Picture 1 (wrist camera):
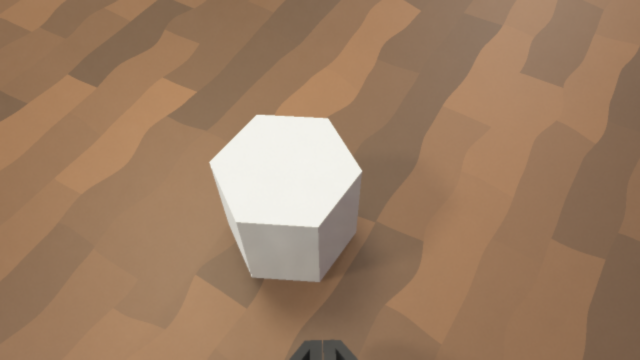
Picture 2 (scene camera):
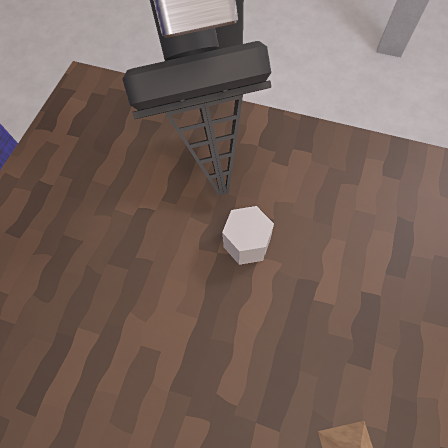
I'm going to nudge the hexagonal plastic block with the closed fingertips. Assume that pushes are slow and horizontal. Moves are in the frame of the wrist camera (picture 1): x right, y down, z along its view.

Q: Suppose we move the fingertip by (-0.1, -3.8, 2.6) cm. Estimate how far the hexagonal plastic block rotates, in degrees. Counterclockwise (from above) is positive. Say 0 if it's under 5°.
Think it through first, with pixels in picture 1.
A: The push goes from (322, 348) to (320, 194).
In picture 1, it goes mostly up.
The center of mass is at (288, 200).
The push's line passes right of the center of mass.
Pushing up, right of the center of mass, turns it counterclockwise.
Answer: 25

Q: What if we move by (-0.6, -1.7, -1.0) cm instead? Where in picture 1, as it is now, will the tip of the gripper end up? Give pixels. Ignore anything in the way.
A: (295, 288)
